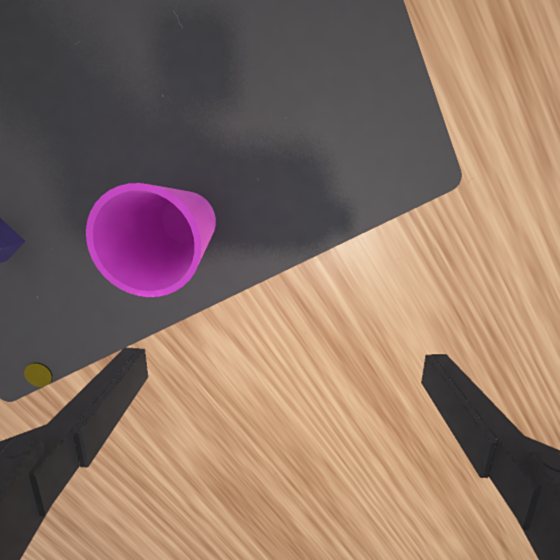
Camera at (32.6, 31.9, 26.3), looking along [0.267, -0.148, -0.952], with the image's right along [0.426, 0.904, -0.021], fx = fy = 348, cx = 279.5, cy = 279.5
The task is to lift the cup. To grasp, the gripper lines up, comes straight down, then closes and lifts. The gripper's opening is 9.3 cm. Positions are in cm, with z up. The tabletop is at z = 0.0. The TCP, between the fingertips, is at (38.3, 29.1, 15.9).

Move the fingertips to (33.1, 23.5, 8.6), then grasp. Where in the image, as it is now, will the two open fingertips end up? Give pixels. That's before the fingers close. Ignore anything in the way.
(58, 248) and (235, 251)

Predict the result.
The fingers miss it, and close on air.

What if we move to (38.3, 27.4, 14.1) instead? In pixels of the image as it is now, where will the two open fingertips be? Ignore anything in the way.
(129, 352) and (364, 357)

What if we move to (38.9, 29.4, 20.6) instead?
(92, 492) and (528, 504)

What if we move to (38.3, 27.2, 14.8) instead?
(116, 365) and (363, 370)

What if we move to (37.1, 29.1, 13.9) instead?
(151, 308) and (393, 313)
